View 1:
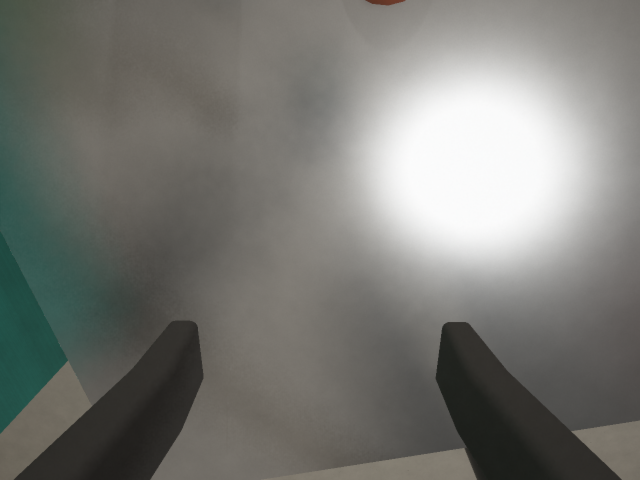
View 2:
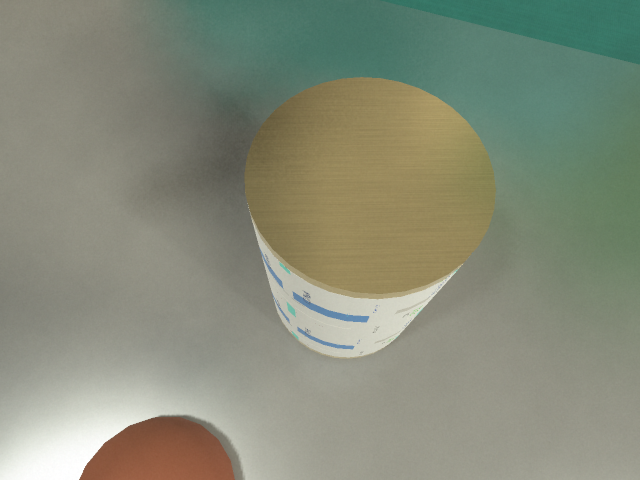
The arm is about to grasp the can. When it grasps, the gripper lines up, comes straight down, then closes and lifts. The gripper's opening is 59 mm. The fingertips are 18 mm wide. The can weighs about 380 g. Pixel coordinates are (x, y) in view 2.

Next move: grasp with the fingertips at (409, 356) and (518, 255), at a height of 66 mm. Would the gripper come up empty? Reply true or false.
true
